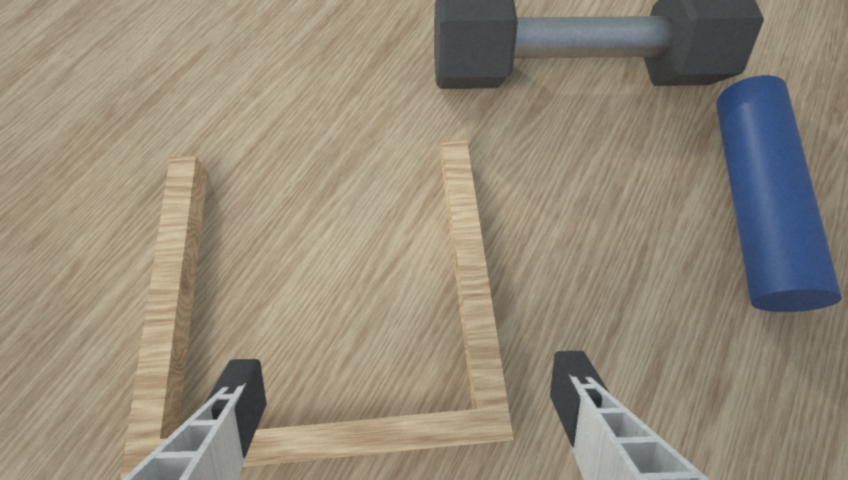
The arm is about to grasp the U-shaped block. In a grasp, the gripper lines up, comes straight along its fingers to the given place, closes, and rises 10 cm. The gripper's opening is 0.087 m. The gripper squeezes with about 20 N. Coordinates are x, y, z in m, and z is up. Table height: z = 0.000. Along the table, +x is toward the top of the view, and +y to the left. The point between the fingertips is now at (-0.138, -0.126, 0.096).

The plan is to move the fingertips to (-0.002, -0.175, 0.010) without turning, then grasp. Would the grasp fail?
No.

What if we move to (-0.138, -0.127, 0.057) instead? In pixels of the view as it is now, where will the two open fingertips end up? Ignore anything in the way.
(296, 396) and (526, 389)

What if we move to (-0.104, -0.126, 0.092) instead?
(281, 281) and (537, 276)

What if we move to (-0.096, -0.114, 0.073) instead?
(265, 277) and (492, 272)

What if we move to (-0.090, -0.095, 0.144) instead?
(109, 153) and (460, 149)

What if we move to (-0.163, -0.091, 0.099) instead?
(117, 478) and (439, 467)

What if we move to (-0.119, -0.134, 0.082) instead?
(307, 330) and (558, 324)
